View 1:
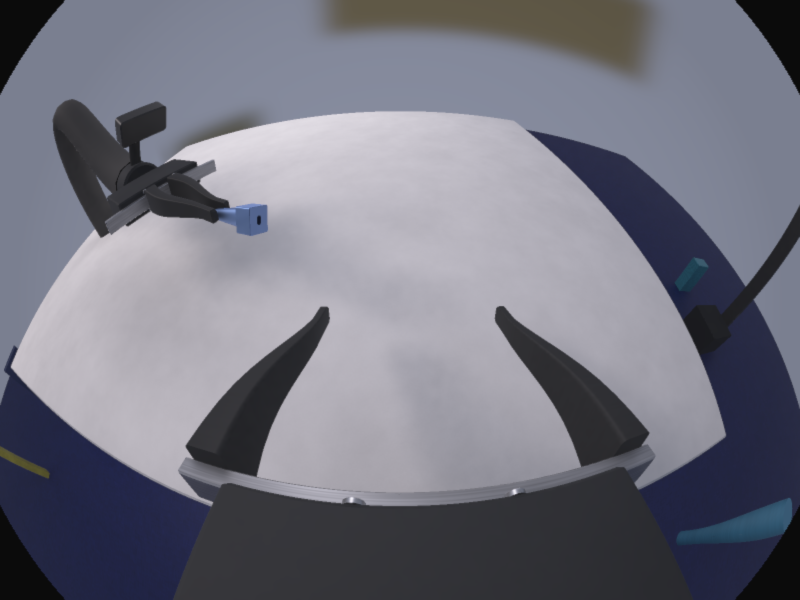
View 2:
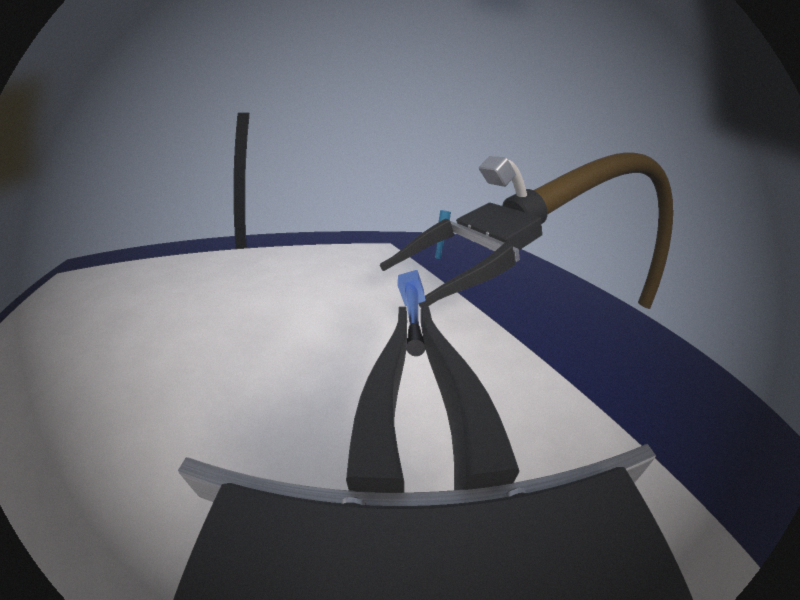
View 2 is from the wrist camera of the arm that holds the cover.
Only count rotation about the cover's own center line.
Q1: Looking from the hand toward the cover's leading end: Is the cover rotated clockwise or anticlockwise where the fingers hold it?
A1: Anticlockwise

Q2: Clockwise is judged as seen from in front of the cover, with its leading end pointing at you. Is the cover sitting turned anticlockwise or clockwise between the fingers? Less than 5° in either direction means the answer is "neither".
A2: Clockwise

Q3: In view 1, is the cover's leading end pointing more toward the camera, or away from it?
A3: Toward
